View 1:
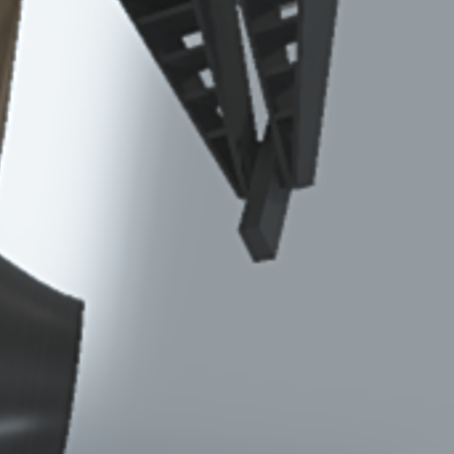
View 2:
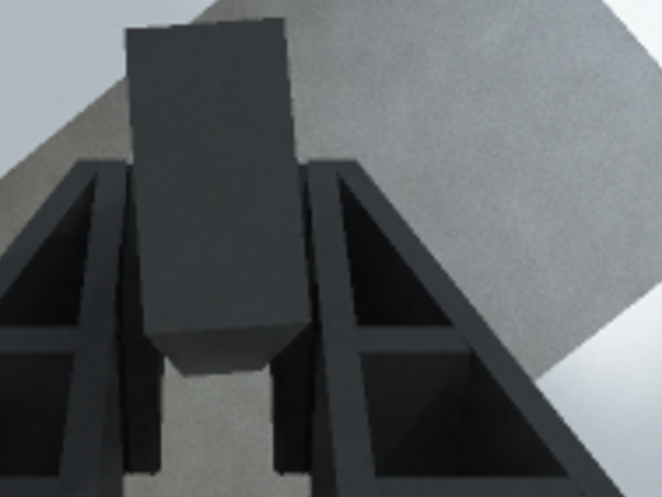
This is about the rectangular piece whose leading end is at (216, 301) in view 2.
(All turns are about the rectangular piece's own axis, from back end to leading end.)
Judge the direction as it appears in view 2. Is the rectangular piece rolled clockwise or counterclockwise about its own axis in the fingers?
counterclockwise
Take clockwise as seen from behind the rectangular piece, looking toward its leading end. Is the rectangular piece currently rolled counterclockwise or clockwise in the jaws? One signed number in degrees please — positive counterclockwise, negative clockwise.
4
